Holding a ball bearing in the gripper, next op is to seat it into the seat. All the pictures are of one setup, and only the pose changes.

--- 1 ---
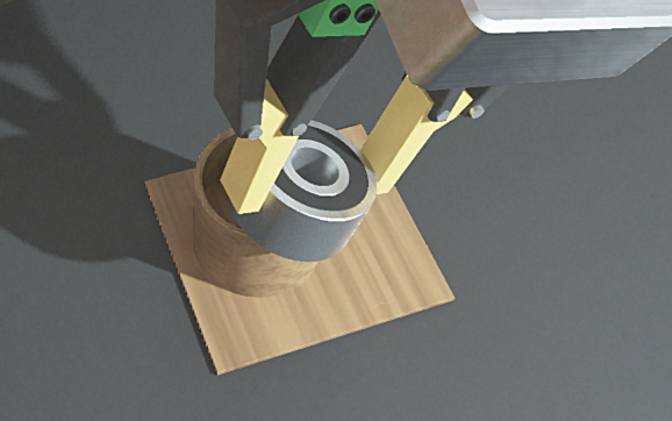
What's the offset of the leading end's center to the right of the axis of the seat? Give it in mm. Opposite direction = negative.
11
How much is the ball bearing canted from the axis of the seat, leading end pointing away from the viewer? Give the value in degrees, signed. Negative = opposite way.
-11
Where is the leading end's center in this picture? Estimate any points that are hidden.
(290, 209)

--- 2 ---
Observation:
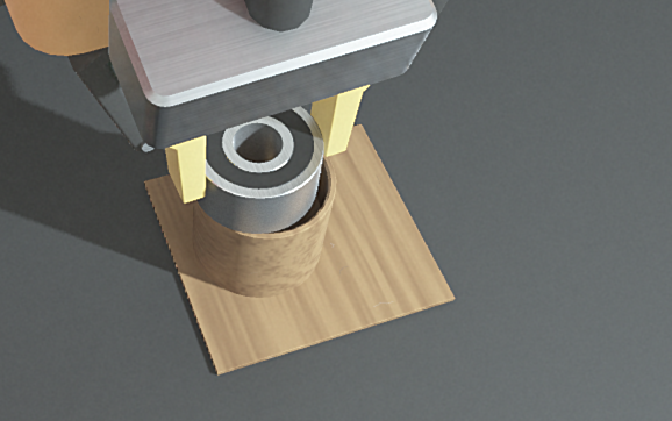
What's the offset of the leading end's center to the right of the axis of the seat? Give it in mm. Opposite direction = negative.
-4
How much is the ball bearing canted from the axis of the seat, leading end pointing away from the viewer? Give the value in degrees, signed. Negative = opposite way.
0
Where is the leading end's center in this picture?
(254, 180)

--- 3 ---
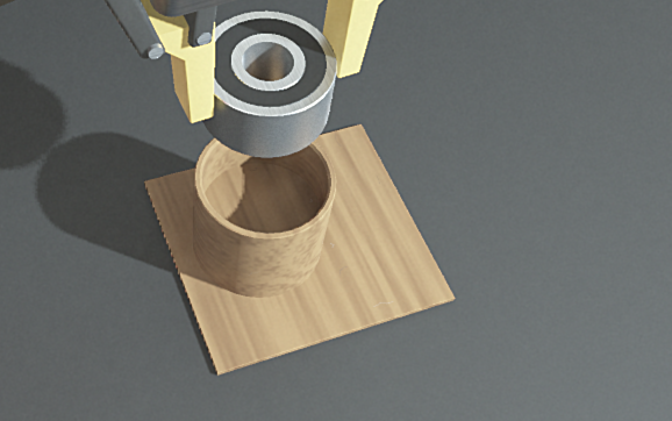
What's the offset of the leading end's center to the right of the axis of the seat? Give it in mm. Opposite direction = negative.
-4
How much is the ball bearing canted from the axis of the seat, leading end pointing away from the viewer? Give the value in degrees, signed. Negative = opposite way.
1
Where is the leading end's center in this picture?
(264, 104)

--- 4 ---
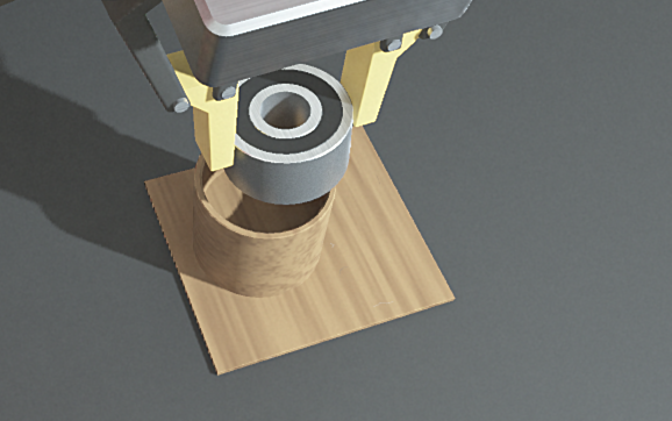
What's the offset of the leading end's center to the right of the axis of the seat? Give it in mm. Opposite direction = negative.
6
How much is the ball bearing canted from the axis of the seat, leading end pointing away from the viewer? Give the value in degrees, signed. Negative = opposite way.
-2
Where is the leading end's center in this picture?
(284, 153)
